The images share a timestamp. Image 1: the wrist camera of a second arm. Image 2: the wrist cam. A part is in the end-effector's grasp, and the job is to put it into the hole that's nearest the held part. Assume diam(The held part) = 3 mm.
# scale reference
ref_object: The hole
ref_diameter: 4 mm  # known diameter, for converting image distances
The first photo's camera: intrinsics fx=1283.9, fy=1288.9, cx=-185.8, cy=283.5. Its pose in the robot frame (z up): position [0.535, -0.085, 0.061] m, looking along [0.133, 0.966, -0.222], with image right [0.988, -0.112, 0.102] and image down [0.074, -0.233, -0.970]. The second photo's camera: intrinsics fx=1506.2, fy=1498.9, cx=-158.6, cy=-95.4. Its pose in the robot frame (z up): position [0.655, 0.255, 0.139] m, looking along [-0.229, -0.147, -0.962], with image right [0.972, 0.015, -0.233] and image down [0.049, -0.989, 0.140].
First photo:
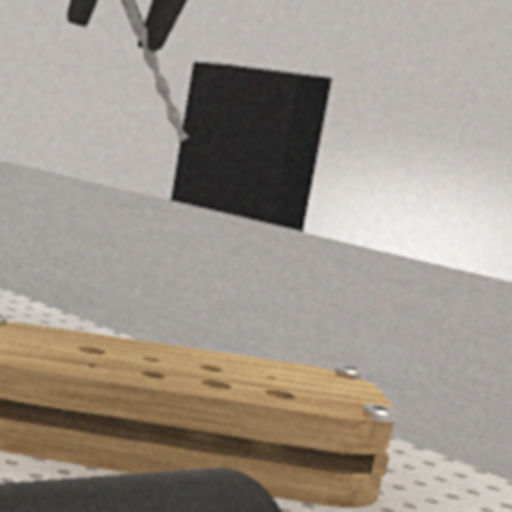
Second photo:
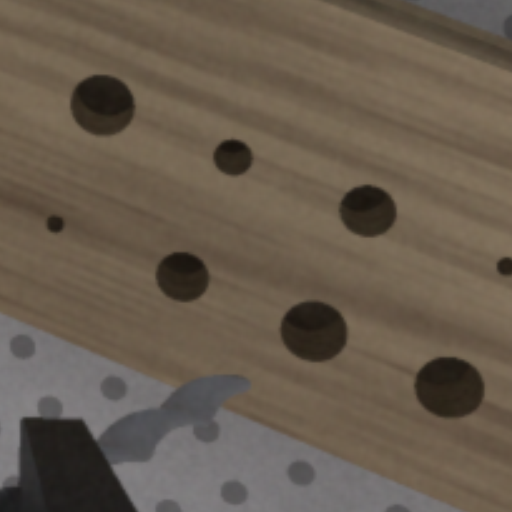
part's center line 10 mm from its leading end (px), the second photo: (153, 428)
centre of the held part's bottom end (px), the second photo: (232, 384)
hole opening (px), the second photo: (233, 157)
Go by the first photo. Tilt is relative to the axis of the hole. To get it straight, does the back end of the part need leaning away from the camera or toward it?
Away from the camera
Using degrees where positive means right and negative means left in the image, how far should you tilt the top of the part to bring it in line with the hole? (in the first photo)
29°
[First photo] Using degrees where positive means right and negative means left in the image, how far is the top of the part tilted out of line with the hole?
-29°
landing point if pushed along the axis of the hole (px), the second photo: (224, 153)
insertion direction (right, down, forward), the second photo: [0.23, -0.14, 0.96]
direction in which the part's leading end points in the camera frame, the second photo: [0.70, -0.06, 0.71]
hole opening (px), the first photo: (150, 359)
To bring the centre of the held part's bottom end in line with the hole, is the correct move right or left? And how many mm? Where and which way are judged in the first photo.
right, 1.0 mm
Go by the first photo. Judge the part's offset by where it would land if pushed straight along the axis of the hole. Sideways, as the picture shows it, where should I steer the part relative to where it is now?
Further right
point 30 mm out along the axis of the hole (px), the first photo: (170, 239)
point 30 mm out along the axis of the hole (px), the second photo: (238, 263)
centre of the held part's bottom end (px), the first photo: (183, 139)
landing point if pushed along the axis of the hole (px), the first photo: (146, 358)
